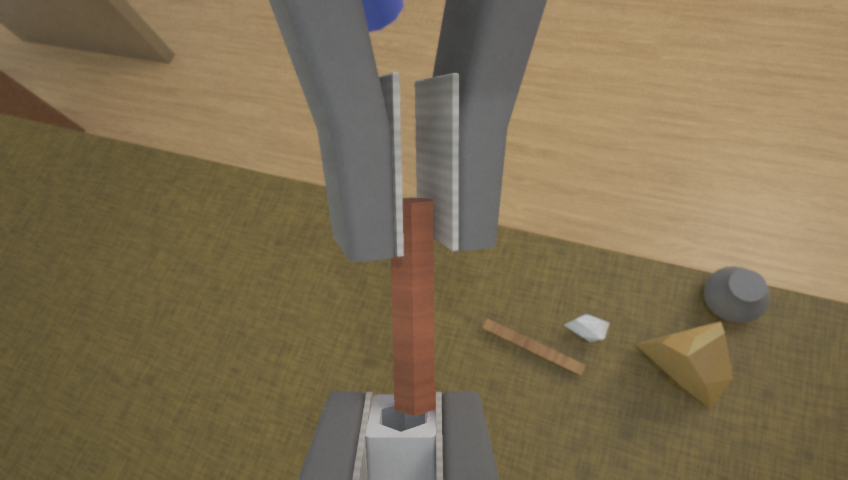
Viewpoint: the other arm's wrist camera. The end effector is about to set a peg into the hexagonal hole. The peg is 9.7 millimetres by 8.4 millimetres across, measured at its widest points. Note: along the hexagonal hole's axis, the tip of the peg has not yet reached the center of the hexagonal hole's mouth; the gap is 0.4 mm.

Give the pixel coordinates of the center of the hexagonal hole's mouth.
(402, 414)
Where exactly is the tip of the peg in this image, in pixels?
(414, 404)
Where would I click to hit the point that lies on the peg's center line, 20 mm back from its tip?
(413, 314)
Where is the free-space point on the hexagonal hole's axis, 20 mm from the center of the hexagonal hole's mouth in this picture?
(400, 324)
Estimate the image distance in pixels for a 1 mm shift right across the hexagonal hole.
4.8
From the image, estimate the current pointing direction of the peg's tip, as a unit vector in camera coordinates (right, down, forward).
[0.01, 0.98, 0.18]
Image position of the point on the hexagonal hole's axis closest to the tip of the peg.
(402, 412)
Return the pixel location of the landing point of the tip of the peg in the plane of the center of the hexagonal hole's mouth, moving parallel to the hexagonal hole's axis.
(414, 405)
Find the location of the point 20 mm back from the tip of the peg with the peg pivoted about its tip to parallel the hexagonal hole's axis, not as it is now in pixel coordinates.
(413, 316)
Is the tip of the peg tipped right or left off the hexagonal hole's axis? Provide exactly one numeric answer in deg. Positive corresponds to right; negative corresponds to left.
-0.2
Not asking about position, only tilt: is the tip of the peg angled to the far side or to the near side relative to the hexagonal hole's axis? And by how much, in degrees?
near side, 3.4°
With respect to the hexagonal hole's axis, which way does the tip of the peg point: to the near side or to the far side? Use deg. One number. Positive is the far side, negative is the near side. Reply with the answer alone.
-3.4
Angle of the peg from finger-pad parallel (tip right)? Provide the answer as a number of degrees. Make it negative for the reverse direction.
-1.2
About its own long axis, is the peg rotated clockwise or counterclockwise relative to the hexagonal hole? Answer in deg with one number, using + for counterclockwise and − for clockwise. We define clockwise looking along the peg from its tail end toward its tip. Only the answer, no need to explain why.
1.8
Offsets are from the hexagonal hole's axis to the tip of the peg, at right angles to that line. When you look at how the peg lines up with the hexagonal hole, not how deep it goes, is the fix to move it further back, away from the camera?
No
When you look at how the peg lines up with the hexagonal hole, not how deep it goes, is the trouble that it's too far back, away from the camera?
Yes
